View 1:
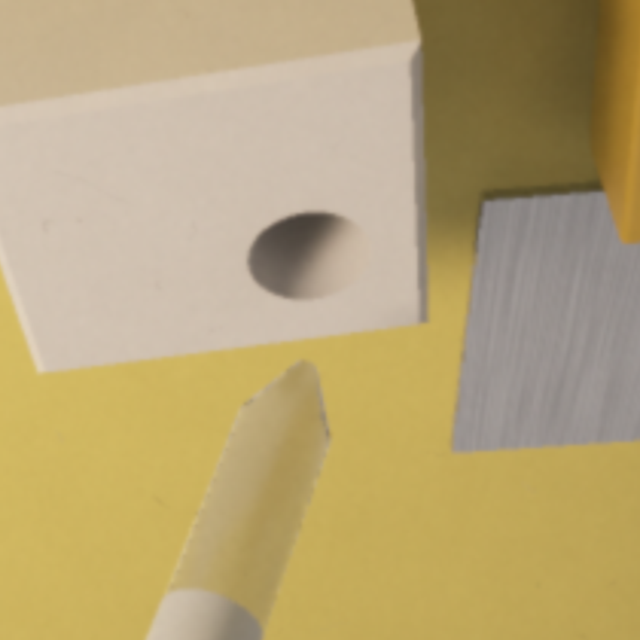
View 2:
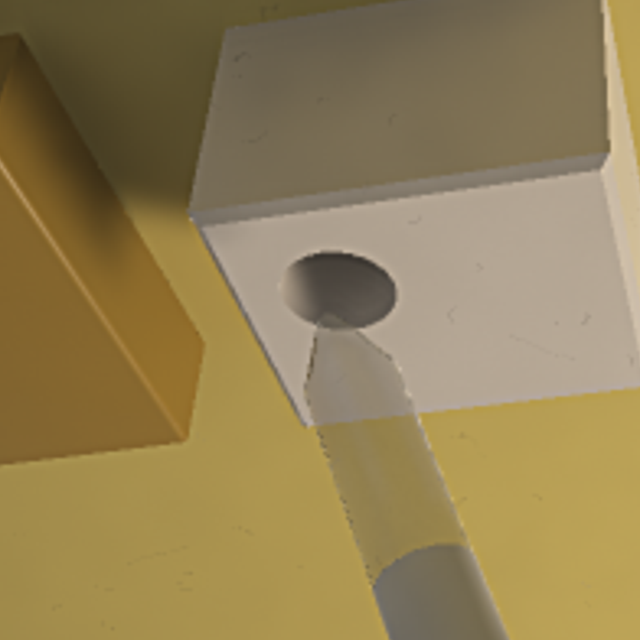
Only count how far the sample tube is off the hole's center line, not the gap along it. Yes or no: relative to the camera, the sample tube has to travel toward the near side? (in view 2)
No
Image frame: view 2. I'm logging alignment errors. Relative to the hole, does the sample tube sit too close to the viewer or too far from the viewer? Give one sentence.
It sits too close to the viewer.
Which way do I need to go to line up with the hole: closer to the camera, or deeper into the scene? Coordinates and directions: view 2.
Deeper into the scene.
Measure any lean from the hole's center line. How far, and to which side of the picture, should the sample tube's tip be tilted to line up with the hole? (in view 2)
20° to the right
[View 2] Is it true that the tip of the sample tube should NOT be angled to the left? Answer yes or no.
yes
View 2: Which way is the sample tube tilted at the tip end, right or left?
Left
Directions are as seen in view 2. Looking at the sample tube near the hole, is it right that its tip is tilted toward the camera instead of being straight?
No
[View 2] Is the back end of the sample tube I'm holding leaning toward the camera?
Yes.
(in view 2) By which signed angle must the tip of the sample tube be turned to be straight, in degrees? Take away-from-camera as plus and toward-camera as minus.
-4°
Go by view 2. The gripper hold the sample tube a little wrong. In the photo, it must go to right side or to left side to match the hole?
Right side
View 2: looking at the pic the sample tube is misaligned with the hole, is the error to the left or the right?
to the left
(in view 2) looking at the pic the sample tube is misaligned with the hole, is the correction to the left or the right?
to the right
